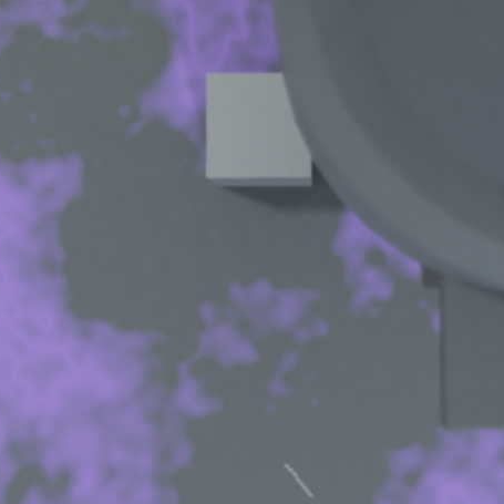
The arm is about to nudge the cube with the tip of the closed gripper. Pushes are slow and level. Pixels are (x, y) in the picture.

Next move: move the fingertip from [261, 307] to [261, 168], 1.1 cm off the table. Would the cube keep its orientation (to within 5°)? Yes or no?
Yes
